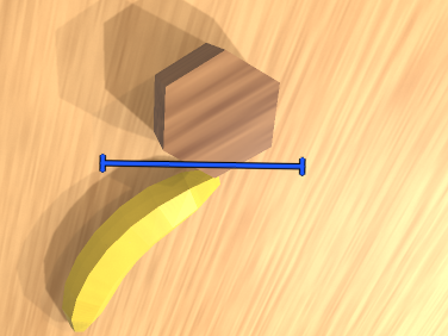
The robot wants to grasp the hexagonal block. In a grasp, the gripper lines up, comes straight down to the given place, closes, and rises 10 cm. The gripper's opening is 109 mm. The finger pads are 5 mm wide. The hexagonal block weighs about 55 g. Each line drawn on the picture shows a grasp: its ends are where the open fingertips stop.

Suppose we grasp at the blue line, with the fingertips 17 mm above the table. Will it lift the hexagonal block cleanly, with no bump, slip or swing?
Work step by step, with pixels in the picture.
Open fingertips: (102, 163) and (302, 166)
Way in: clear.
The fingers overlap it by 21 mm from their tips.
They meet a corner or a slope.
That's too steep for friction to hold.
Answer: No.
